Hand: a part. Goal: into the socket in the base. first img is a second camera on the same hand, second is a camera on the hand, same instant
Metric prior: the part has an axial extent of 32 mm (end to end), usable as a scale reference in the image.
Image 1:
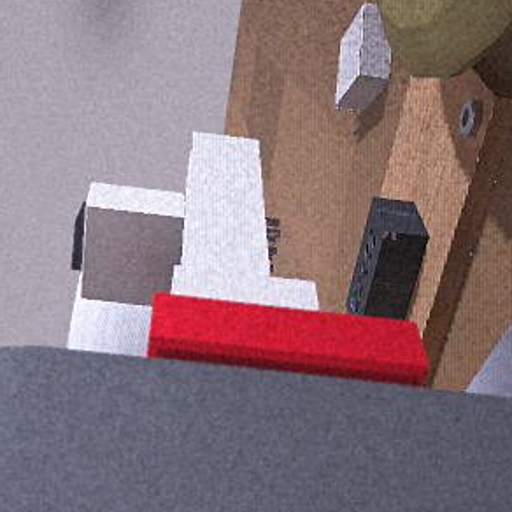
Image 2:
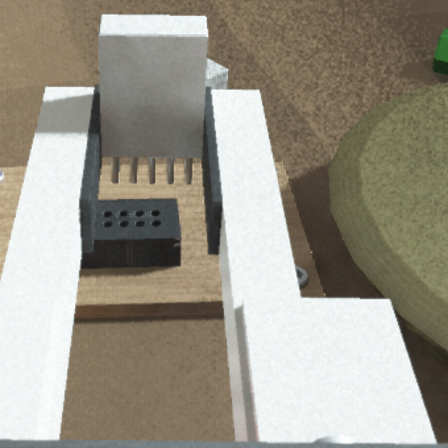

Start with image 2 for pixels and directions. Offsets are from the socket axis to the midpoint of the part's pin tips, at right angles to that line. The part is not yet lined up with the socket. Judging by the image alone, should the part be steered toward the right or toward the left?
Toward the left

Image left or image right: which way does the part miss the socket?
Image right

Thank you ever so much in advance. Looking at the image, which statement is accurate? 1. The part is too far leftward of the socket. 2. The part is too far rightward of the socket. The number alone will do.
2

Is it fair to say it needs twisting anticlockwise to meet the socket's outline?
Yes

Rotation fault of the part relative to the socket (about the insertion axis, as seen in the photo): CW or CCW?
CW

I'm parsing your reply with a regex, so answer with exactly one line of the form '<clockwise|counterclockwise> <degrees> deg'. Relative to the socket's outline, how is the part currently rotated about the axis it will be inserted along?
clockwise 3 deg

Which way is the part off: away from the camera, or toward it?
toward

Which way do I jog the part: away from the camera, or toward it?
away

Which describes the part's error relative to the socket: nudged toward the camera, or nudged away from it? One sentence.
It's nudged toward the camera.
